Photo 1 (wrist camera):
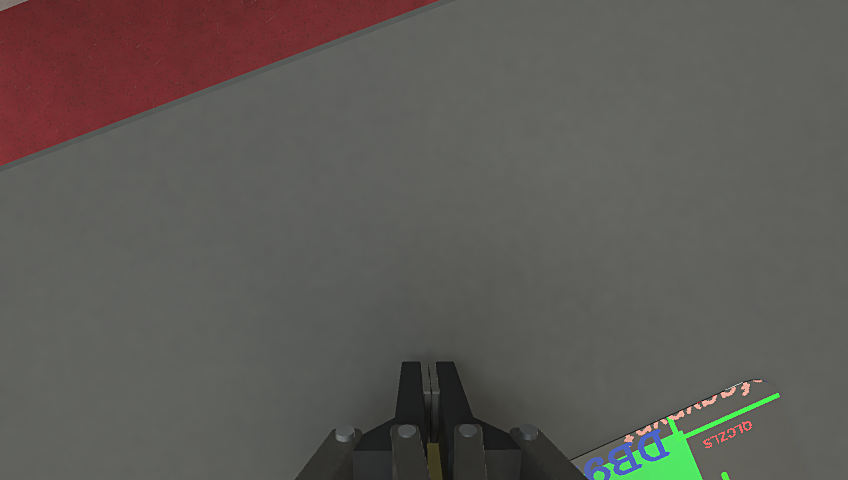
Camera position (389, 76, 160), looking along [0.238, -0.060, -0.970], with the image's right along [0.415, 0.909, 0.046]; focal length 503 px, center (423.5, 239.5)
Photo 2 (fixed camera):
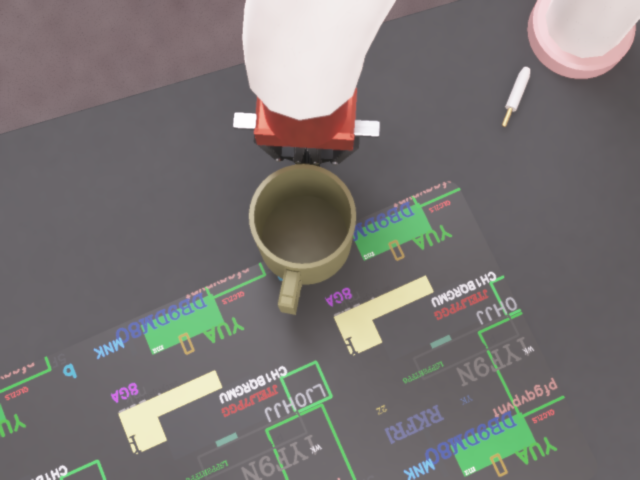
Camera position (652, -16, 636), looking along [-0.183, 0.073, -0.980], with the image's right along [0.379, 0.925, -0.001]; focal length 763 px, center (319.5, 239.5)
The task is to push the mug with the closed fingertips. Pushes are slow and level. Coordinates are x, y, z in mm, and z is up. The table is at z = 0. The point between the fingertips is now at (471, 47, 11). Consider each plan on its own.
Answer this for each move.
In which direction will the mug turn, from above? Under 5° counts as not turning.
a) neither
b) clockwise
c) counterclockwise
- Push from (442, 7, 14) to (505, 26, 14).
b
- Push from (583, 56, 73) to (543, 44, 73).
c
